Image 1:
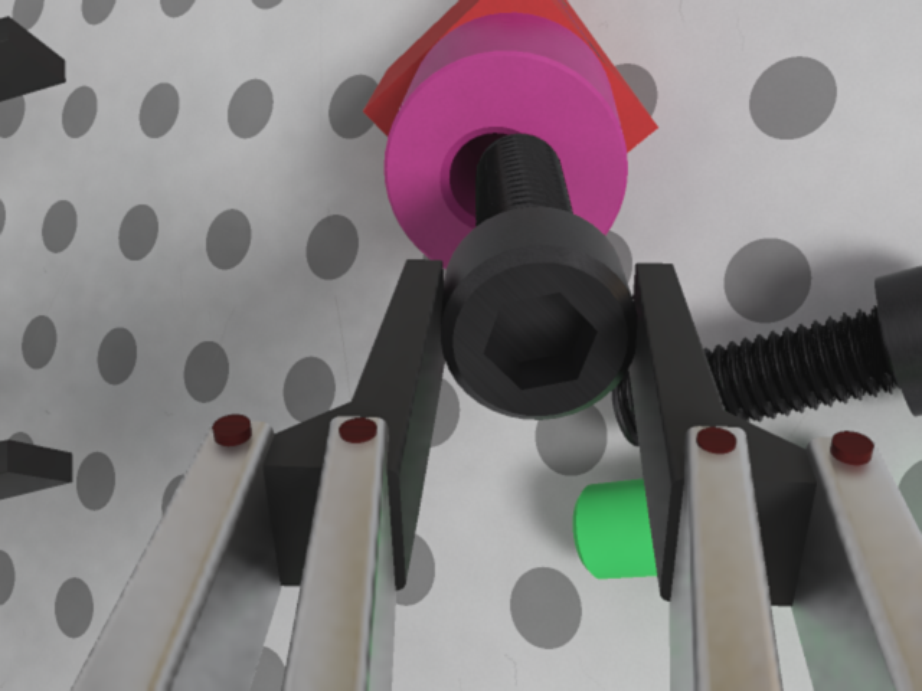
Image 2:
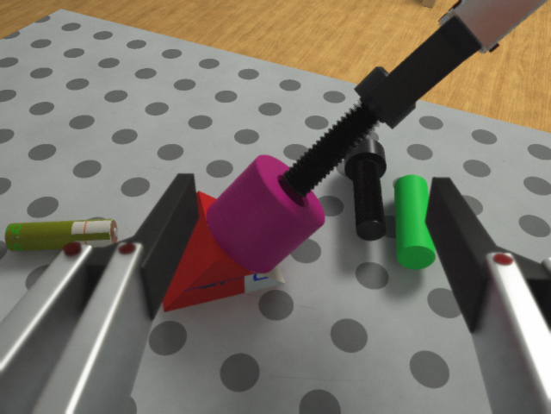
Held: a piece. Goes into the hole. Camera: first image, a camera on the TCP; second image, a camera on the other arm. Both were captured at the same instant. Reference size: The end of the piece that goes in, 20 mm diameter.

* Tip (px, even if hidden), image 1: (519, 173)
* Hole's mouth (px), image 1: (495, 181)
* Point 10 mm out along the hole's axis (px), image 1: (493, 196)
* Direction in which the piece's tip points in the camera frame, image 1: [0.01, -0.46, 0.89]
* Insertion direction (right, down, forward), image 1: [0.07, -0.46, 0.88]
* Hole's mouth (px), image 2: (293, 191)
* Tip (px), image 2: (293, 185)
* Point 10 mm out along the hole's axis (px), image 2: (305, 179)
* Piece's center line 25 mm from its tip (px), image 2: (323, 156)
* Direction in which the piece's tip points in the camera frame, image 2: [-0.68, 0.65, 0.32]
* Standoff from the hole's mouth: 0.7 mm
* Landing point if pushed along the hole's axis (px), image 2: (292, 186)
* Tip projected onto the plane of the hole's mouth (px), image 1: (519, 172)

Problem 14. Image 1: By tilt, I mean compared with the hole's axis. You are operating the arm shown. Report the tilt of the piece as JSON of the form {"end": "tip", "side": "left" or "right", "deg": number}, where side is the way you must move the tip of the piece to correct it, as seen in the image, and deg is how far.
{"end": "tip", "side": "right", "deg": 3.2}

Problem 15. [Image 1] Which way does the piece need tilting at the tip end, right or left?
Right

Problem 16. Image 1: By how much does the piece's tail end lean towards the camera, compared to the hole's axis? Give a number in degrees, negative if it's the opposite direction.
+0.4

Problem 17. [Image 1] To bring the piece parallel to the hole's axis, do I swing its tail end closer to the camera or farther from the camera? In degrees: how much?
0.4 degrees farther

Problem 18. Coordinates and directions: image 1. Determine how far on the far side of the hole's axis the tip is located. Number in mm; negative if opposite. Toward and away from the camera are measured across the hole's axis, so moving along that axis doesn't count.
-2.4

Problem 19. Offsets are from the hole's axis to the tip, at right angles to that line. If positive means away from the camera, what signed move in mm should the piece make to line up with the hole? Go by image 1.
+2.4 mm

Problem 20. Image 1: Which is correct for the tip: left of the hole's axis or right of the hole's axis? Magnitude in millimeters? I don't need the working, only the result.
5.2 mm right

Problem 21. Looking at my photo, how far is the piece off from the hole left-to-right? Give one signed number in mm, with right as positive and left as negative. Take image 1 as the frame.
+5.2 mm
